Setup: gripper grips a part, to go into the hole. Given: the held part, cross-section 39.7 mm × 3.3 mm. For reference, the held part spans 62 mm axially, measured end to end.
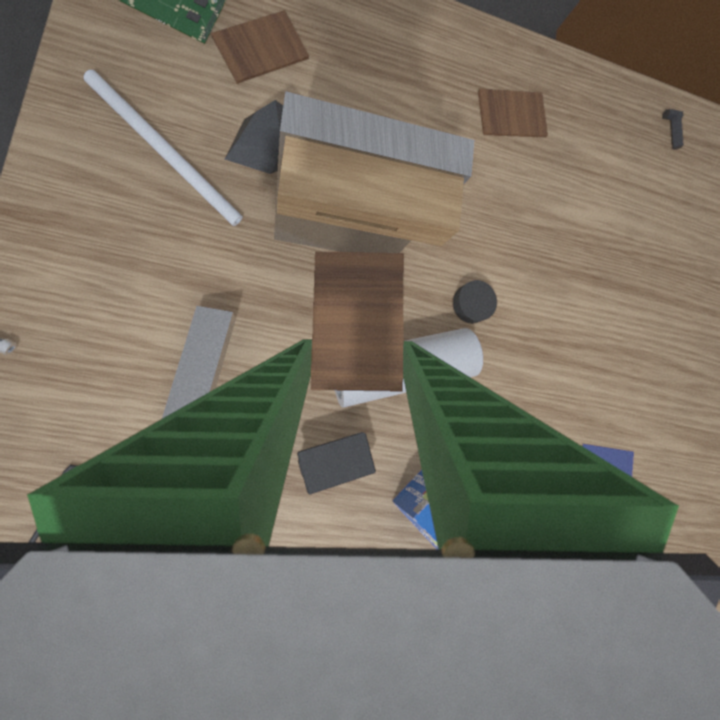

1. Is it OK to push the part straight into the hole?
Not yet. Tilt the part's back end 5° left, pivoting on its tip. Turn it 12° clockwise, as seen from its back end. Move the part 0.002 m left and 0.014 m away from the camera. Then push it straight in.
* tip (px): (359, 253)
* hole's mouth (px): (357, 221)
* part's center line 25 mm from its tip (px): (358, 307)
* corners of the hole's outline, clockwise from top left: (316, 211), (398, 228), (396, 231), (315, 215)
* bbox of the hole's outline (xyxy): [315, 211, 398, 231]
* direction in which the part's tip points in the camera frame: [0.02, -0.99, 0.11]
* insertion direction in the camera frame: [0.11, -0.99, 0.11]
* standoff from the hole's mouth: 0.021 m
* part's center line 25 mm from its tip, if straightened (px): (353, 307)
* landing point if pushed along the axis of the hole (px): (364, 209)
